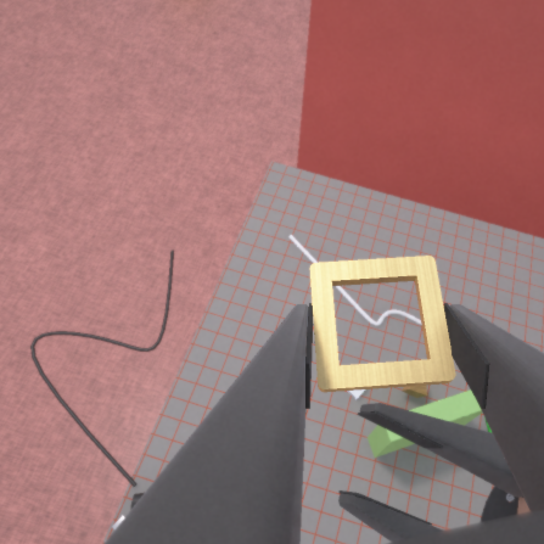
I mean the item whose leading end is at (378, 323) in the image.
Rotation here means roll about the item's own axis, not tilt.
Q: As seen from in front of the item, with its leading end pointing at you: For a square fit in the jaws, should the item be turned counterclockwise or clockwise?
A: Counterclockwise
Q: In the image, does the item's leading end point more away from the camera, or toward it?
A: Away
